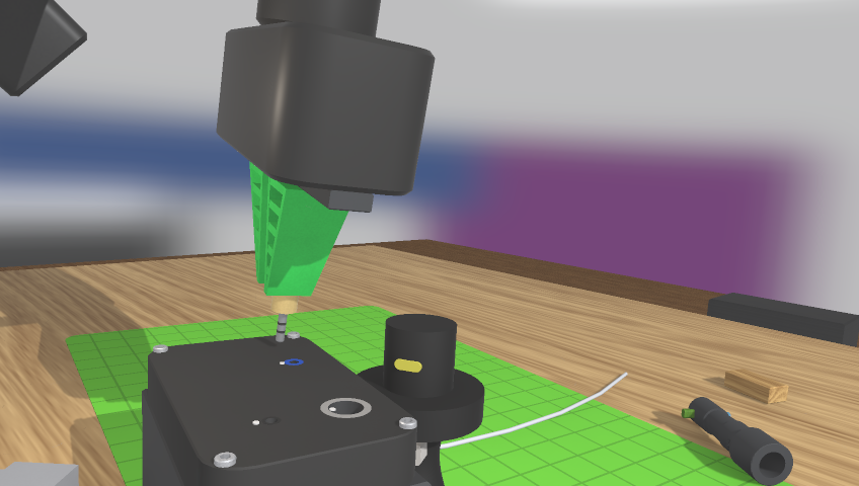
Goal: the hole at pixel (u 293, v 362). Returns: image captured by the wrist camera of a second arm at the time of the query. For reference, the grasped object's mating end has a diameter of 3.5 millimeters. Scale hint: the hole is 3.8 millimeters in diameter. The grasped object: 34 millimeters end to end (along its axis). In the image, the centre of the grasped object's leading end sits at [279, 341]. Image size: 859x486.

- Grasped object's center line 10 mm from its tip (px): [282, 318]
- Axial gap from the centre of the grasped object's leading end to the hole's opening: 3 mm
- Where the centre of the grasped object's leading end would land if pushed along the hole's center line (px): [279, 348]
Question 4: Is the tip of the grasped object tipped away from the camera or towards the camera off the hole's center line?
Away
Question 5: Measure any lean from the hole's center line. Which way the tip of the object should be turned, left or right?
It should be turned to the right.
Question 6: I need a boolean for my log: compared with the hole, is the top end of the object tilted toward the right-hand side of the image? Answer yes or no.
yes
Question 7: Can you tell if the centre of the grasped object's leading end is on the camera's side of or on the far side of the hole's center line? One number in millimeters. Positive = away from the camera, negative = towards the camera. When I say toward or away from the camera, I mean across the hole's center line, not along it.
+18
